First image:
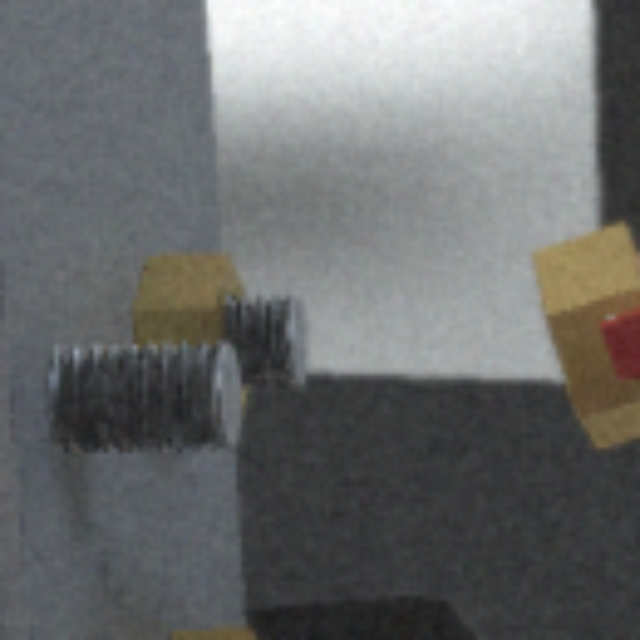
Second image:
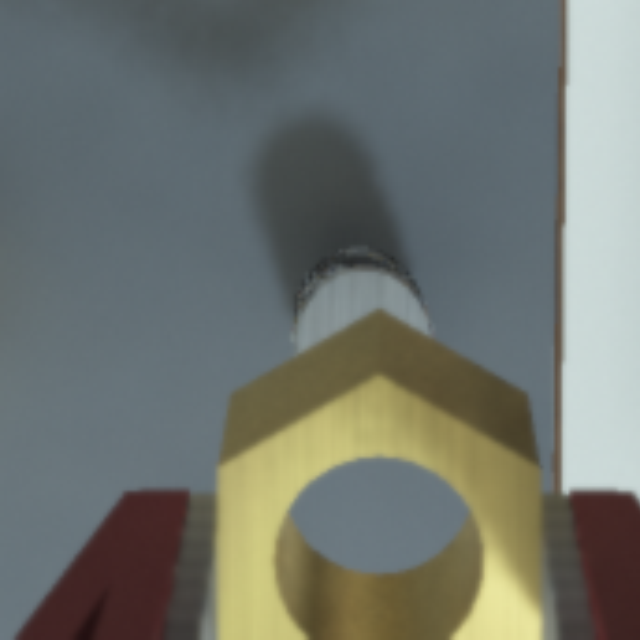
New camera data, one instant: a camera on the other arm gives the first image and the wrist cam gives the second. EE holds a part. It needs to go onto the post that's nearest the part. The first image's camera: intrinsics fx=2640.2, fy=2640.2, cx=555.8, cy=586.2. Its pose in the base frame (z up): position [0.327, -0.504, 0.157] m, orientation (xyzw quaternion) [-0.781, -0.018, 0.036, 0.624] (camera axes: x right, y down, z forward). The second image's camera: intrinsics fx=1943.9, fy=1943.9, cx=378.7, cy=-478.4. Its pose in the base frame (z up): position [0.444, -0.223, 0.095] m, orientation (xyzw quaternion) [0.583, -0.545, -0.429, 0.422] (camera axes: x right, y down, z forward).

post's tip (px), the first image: x=231, y=396
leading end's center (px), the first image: x=563, y=352
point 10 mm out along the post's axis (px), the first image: x=324, y=394
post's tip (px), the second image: x=364, y=340
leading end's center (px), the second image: x=379, y=477
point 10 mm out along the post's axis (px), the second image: x=367, y=357
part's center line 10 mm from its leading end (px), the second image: x=379, y=559
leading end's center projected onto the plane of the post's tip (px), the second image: x=363, y=390
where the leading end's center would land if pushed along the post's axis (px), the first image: x=229, y=360

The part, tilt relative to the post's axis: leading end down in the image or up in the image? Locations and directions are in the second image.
up

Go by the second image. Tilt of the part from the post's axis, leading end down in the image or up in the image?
up

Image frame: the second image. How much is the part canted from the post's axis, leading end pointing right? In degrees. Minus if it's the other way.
2.0

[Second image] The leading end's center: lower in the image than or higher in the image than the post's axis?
lower

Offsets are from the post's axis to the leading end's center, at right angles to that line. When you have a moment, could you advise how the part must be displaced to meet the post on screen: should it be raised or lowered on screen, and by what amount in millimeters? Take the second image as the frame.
Raised, 4 mm

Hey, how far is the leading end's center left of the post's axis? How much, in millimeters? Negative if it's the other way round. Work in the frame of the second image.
0

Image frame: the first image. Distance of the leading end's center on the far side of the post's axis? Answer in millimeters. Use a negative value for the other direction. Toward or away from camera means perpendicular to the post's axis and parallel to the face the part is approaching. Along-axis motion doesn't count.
-1

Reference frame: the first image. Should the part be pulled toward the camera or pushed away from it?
pushed
